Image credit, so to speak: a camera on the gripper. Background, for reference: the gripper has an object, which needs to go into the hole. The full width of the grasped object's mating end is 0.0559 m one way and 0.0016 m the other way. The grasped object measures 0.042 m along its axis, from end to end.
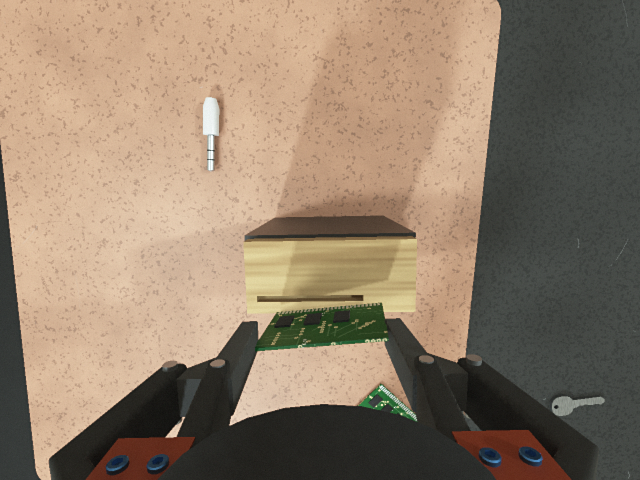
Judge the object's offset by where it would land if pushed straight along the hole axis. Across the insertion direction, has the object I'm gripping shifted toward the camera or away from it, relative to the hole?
It has shifted away from the camera.

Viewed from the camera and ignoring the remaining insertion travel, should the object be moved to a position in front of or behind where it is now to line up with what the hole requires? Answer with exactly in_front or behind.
in_front

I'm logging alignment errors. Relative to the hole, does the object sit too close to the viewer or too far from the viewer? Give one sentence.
It sits too far from the viewer.

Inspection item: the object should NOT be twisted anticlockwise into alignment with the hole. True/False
True

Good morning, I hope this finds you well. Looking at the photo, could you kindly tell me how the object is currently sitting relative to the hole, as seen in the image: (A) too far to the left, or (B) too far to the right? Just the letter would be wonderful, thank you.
B

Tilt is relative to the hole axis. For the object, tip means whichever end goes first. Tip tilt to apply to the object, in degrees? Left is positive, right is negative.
+5°

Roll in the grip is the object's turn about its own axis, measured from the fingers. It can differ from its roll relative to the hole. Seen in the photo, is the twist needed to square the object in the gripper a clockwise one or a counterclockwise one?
It's a clockwise twist.

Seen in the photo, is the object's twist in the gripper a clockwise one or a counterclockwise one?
It's a counterclockwise twist.

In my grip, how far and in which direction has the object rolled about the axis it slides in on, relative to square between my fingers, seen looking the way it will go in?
7° counterclockwise
